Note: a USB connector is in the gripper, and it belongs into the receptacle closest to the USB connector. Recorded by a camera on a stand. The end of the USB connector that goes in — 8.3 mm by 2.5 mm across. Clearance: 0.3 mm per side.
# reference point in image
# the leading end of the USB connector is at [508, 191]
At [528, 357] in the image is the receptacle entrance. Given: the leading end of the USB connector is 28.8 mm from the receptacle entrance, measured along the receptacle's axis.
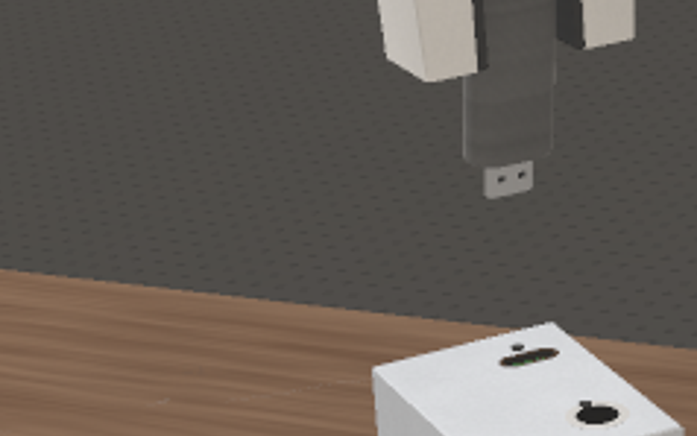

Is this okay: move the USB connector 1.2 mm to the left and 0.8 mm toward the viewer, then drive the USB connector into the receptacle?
No. That move goes the wrong way. Swing the USB connector's tail end 4 degrees to the left and 7 degrees away from the viewer, pivoting on its tip. Shift the USB connector 1.2 mm to the right and 0.8 mm toward the viewer. Then push it straight in.
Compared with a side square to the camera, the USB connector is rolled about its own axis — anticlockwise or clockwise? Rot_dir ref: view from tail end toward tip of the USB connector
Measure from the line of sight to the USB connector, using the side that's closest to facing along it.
anticlockwise
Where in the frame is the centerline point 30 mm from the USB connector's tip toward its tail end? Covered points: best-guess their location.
[508, 23]
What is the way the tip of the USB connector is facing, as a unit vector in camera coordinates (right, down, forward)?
[0.00, 0.91, 0.41]
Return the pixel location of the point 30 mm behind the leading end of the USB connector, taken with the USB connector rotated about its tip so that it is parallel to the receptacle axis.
[495, 15]
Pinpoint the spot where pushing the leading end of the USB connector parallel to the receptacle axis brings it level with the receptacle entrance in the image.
[521, 356]
